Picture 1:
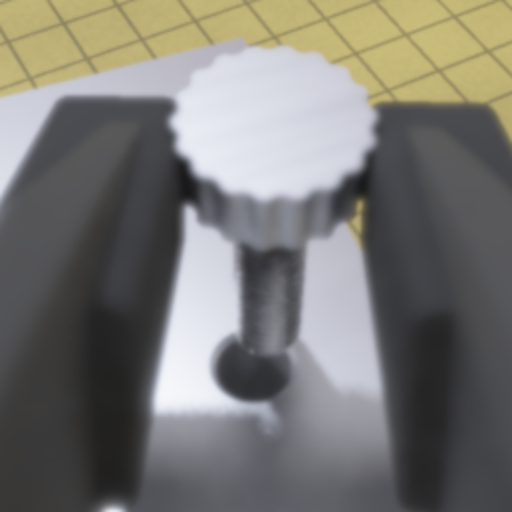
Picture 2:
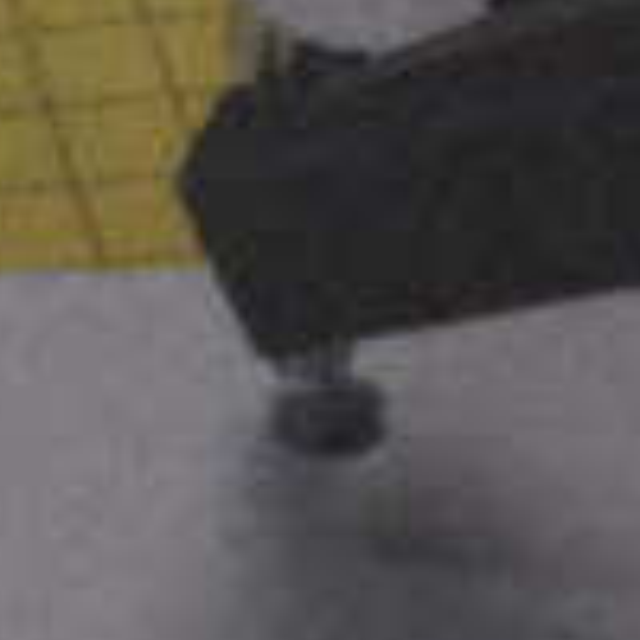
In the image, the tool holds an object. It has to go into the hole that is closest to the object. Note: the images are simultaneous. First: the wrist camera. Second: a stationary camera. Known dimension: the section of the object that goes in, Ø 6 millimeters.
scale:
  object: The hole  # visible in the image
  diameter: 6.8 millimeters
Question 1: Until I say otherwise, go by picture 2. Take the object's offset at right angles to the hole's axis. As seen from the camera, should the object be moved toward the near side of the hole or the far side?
near
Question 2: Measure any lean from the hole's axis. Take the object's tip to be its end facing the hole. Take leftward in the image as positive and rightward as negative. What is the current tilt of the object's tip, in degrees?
3.1°
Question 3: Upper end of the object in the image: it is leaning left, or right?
right
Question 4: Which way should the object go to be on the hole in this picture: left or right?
right
